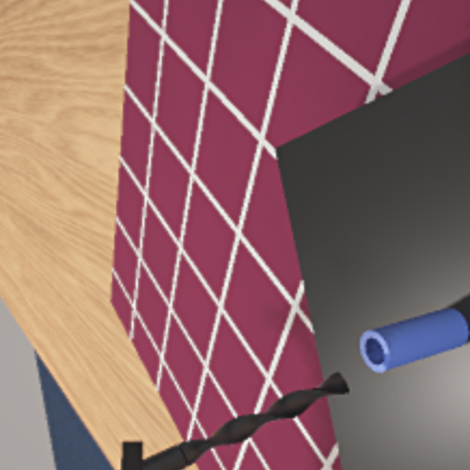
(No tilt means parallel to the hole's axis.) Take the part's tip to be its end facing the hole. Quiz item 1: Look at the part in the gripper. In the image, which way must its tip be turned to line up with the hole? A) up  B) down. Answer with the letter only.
B
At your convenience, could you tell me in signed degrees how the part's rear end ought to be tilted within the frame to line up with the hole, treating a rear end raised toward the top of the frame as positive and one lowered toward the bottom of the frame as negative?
+7°
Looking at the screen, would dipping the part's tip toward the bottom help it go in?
Yes
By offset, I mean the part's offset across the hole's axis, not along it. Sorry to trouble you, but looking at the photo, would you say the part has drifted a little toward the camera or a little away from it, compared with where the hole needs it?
away
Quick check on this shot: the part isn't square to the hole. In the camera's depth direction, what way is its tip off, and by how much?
Toward the camera, 7°
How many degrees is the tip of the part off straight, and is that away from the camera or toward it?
7°, toward the camera
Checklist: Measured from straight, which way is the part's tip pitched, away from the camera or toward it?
The tip is pitched 7° toward the camera.
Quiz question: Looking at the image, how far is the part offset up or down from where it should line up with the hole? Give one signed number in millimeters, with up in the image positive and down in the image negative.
-4.2 mm
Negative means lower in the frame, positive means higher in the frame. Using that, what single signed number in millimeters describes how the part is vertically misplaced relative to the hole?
-4.2 mm
